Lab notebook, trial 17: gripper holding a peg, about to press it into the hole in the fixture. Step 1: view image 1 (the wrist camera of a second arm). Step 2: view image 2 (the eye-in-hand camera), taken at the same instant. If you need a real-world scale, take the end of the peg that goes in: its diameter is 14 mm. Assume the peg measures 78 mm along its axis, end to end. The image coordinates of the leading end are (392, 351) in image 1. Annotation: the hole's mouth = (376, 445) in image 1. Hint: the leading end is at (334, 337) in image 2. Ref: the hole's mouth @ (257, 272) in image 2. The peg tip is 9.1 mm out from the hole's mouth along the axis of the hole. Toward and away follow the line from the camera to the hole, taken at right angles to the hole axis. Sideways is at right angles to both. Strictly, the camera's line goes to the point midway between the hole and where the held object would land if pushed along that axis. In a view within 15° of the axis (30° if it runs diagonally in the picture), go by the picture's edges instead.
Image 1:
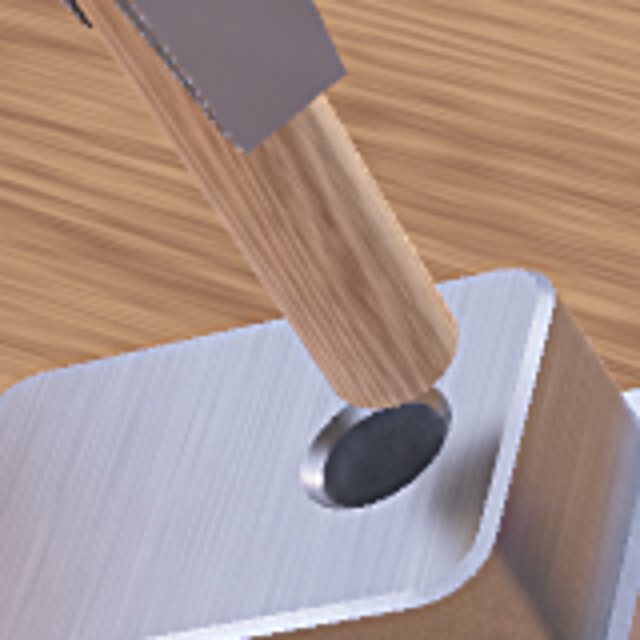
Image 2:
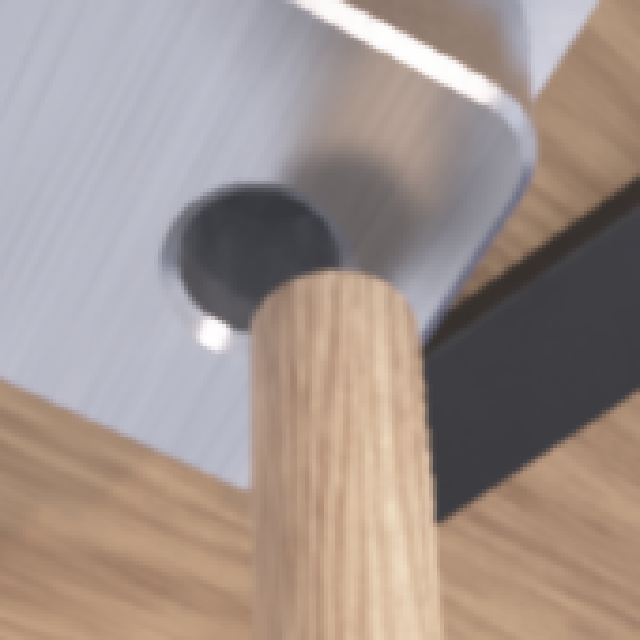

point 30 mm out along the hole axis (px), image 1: (218, 234)
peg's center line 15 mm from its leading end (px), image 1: (332, 255)
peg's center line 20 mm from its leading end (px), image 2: (341, 515)
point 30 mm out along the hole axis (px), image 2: (230, 479)
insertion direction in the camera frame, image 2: [0.07, -0.69, 0.72]
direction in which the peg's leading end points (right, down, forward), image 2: [-0.01, -0.81, 0.59]
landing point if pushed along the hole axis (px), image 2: (338, 280)
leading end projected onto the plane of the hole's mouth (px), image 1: (436, 413)

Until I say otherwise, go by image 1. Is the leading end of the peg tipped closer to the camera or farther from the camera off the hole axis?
farther

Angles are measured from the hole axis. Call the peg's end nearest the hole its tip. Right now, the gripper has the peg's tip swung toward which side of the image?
Left

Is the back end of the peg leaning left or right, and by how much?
Right, 3°

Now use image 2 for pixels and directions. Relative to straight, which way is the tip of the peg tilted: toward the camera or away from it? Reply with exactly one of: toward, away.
toward

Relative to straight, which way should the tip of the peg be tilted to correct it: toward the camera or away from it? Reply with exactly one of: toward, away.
away
